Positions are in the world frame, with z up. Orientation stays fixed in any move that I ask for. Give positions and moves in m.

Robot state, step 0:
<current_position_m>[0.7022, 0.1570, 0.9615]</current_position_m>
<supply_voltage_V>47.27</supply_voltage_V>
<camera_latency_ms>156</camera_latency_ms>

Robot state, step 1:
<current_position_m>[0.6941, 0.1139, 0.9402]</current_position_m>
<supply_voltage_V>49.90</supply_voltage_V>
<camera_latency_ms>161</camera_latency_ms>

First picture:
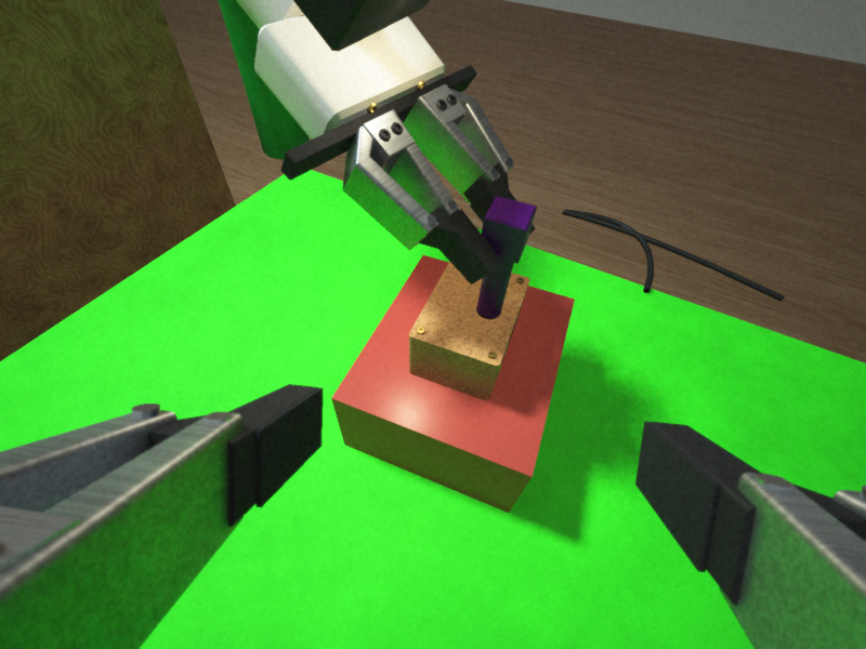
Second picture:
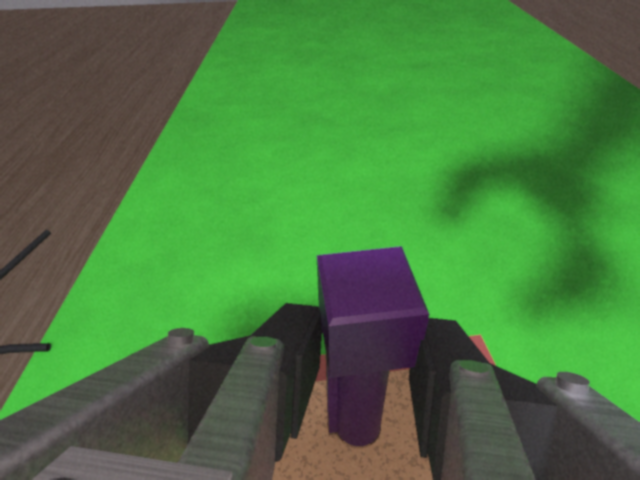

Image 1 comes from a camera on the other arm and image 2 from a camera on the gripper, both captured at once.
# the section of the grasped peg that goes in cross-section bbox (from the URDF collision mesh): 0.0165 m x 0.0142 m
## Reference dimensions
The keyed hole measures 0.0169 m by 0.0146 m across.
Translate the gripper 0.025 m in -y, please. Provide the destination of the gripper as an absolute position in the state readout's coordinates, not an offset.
[0.6941, 0.0889, 0.9402]
